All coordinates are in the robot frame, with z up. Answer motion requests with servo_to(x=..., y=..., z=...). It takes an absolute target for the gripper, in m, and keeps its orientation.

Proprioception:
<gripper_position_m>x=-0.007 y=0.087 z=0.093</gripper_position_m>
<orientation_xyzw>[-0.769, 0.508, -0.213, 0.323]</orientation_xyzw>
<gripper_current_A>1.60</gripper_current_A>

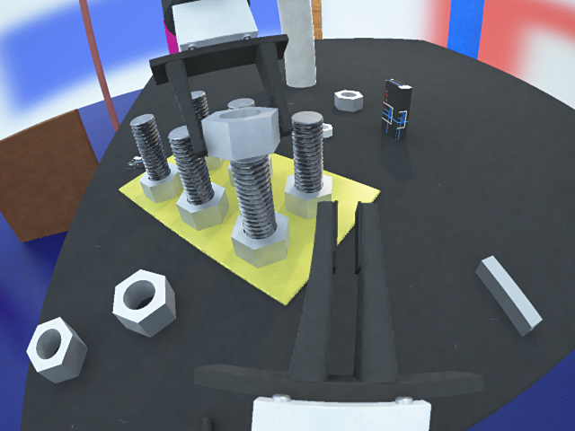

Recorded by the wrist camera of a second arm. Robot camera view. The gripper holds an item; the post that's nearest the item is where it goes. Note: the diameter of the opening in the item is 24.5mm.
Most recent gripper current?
1.60 A
